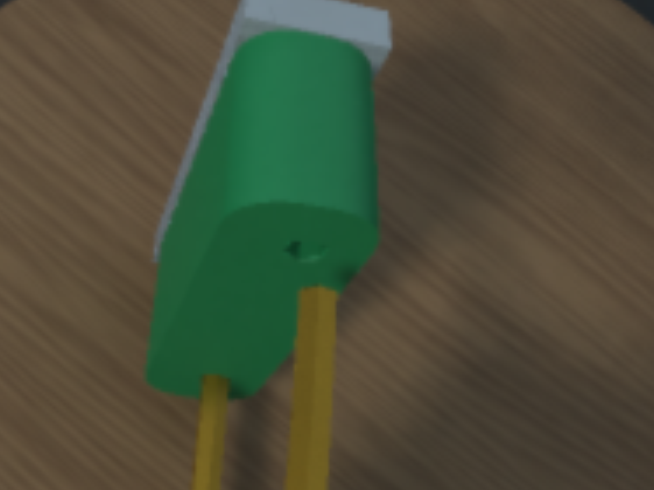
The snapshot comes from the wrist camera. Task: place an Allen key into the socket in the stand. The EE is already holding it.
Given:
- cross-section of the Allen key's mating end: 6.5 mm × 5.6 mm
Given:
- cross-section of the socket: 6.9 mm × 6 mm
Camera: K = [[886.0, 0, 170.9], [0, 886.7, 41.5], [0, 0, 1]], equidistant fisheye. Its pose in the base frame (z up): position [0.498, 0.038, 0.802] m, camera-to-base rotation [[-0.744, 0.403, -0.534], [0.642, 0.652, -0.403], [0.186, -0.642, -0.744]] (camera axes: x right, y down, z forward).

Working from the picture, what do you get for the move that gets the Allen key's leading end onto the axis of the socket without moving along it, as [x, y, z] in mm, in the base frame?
[0.5, -0.6, -4.2]
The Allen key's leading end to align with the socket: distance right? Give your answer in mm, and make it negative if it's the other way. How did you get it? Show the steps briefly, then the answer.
Tip at [317, 293], socket at [305, 251]
Gap along the axis ≈ 9.5 mm
Pushed straight in, it lands at [318, 239]
Its miss has a component of 12.6 px right
Scale that way ≈ 6.23 px/mm
Offset = 12.6 / 6.23 = 2.0 mm
Answer: -2.0
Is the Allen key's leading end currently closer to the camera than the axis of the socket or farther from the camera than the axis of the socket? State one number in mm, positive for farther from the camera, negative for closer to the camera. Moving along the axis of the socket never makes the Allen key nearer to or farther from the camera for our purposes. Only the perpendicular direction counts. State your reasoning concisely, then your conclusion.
Tip at [317, 293], socket at [305, 251]
Gap along the axis ≈ 9.5 mm
Pushed straight in, it lands at [318, 239]
Its miss has a component of 11.5 px closer to the camera
Scale that way ≈ 3.03 px/mm
Offset = 11.5 / 3.03 = 3.8 mm
Answer: -3.8
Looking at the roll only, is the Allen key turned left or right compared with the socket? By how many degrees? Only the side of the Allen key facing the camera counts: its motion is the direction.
Can't tell exactly from this view: probably between 26 deg left and 13 deg right. I'd look again from closer, or from another side.
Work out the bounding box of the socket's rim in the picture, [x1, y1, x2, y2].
[285, 241, 325, 260]
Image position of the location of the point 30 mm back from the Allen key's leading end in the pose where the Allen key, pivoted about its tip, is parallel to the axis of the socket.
[311, 483]
